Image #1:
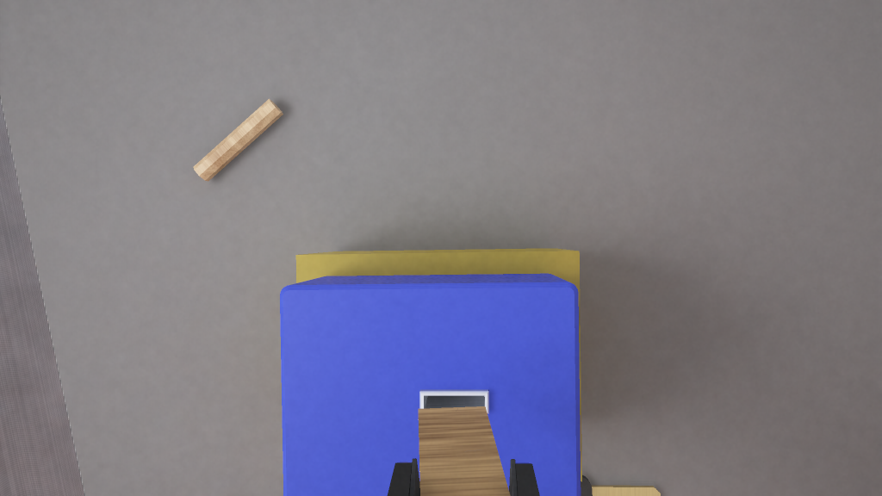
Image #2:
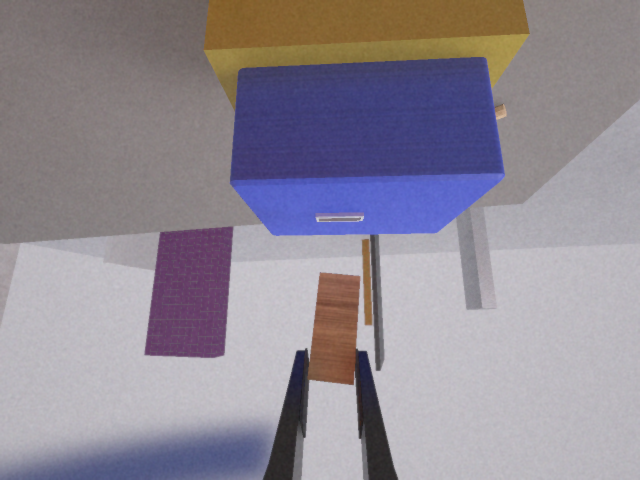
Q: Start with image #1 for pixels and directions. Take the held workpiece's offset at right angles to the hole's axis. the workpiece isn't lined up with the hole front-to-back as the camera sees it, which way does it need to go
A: back, away from the camera
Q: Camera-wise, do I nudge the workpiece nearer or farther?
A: farther
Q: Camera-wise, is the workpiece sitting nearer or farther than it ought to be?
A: nearer
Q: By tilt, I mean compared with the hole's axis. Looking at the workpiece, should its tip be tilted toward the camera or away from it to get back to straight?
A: away
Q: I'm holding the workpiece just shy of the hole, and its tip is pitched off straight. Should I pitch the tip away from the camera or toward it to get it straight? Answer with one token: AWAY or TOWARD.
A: AWAY
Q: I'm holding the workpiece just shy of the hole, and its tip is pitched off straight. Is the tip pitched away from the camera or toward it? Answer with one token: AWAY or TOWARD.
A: TOWARD
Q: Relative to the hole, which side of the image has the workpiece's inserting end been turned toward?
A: Left
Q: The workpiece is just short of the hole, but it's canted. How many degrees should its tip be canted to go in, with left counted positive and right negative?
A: -7°
